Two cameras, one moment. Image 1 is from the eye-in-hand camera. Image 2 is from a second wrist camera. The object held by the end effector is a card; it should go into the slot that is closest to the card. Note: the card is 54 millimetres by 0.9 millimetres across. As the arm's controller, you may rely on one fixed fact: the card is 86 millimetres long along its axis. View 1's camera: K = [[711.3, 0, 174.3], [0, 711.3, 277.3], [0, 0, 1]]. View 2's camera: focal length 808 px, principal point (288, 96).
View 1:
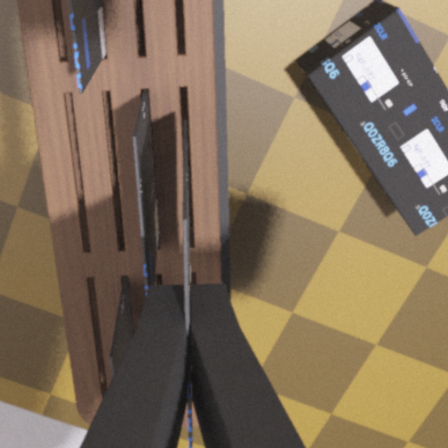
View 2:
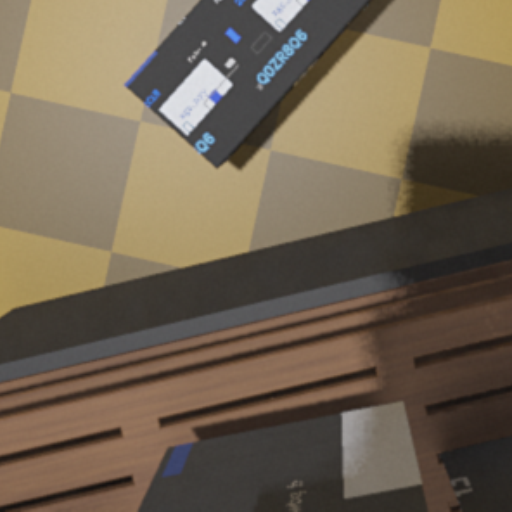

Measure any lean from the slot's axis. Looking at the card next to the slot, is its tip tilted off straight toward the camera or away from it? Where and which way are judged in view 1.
Its tip is tilted off away from the camera.
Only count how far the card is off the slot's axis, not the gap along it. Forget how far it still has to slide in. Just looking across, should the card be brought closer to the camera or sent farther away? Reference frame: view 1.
closer
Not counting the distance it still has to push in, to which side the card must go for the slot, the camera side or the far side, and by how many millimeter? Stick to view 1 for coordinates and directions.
To the camera side, 4.7 mm.
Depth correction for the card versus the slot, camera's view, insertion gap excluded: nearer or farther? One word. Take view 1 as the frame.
nearer
